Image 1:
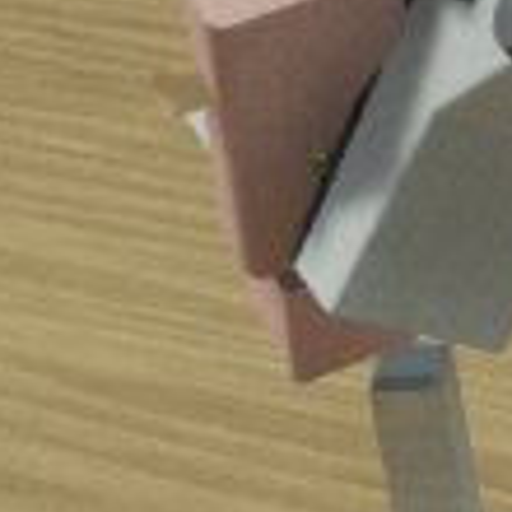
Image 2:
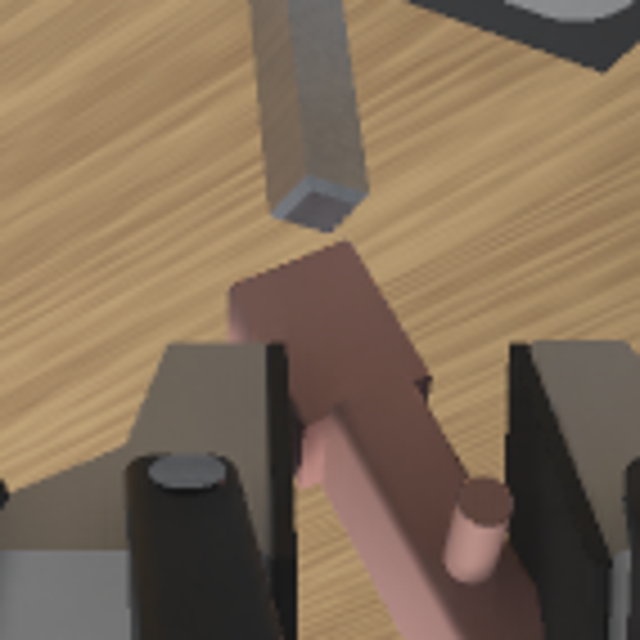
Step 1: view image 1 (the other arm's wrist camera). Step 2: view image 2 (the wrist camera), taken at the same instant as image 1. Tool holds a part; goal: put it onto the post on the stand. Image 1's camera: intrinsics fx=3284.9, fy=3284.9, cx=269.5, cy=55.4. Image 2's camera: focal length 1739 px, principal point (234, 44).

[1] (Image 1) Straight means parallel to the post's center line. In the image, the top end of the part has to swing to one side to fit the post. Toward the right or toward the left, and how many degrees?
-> Toward the left, 3°
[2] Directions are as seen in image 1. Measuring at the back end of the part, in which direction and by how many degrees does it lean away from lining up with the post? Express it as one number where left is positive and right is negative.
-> -3°
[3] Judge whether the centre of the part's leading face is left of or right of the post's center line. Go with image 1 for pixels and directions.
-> left
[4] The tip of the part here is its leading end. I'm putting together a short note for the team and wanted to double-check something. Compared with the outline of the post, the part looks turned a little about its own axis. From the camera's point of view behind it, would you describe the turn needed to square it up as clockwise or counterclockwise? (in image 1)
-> Clockwise
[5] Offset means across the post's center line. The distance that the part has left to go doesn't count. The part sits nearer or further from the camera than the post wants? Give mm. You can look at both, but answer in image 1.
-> Further, 2 mm.
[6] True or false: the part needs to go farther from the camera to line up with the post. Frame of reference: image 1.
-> False
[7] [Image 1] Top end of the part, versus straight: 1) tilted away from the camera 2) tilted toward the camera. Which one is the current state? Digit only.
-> 2
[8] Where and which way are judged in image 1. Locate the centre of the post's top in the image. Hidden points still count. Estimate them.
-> (409, 359)
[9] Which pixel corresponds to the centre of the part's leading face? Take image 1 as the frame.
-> (333, 312)
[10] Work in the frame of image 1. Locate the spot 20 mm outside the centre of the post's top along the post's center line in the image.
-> (370, 151)
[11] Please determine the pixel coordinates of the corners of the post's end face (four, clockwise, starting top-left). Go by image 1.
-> (386, 342), (440, 341), (432, 375), (378, 376)
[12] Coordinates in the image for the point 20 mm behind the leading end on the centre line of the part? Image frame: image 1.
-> (315, 166)
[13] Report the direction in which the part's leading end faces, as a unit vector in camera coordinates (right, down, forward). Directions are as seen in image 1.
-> [0.08, 0.60, 0.79]
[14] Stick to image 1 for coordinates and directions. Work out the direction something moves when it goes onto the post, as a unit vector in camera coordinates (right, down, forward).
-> [0.17, 0.84, 0.52]
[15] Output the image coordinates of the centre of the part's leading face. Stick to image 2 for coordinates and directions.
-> (287, 295)
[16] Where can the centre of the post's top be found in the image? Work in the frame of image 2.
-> (319, 212)
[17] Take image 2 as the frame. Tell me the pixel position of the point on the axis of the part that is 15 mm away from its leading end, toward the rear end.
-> (374, 450)
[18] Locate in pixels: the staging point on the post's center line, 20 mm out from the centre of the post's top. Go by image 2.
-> (345, 434)
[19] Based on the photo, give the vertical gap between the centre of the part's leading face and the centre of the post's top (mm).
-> 5
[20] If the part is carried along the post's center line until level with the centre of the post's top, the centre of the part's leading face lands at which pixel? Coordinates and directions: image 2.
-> (282, 248)
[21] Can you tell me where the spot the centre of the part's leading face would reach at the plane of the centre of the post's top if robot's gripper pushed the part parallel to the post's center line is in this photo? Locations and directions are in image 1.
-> (342, 358)
